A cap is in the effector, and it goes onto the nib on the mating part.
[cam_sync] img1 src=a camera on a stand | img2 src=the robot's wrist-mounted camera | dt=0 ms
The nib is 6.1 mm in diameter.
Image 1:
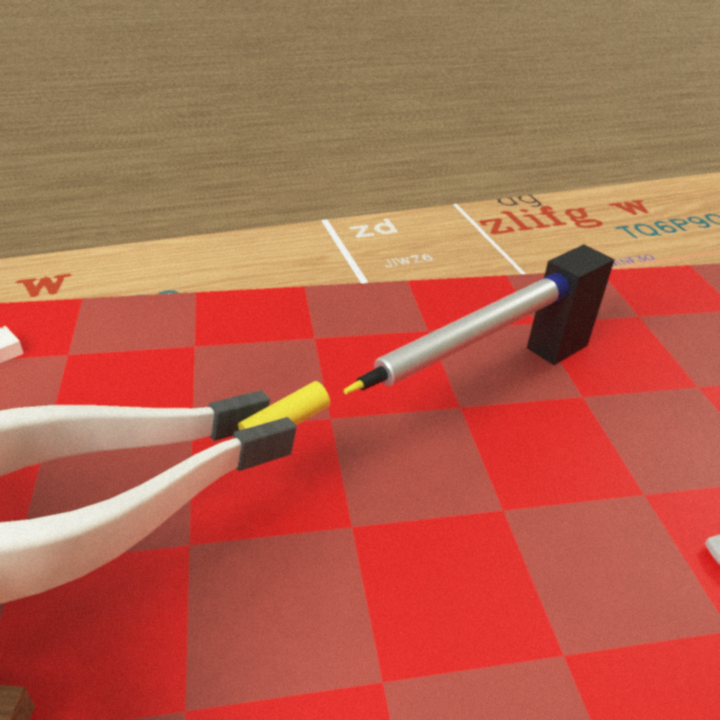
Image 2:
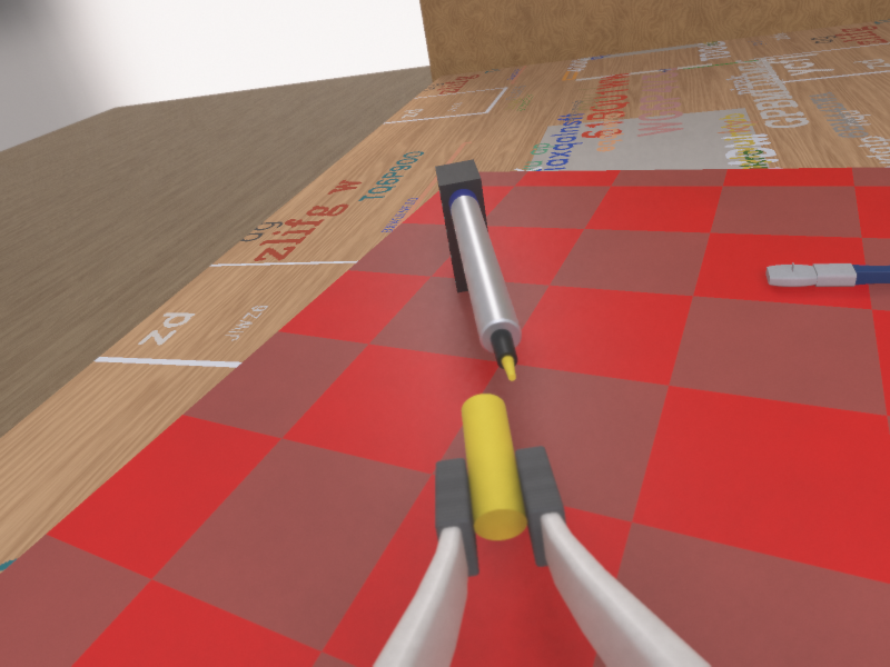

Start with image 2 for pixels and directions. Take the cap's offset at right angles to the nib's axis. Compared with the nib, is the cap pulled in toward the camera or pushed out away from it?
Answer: Pushed out
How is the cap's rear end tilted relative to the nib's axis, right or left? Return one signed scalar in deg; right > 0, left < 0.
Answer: -2
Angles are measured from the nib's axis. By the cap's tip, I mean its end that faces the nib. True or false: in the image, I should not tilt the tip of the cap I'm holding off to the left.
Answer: False
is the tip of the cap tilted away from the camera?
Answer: no
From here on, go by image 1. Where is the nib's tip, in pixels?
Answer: (345, 391)
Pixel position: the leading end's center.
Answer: (322, 393)
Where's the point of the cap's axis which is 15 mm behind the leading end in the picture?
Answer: (288, 412)
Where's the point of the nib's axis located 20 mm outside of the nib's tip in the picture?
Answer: (301, 413)
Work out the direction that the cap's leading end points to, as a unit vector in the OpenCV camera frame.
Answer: [0.79, -0.44, 0.42]
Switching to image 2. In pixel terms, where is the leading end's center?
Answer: (483, 408)
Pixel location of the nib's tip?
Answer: (512, 377)
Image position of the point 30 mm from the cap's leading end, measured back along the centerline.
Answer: (498, 511)
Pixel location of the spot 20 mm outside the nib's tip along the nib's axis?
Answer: (527, 430)
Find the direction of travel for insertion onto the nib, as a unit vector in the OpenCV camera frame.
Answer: [-0.06, -0.53, 0.85]
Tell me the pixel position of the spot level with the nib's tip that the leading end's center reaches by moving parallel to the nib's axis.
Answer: (481, 398)
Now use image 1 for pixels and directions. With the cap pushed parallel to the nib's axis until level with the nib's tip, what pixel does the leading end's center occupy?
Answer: (331, 389)
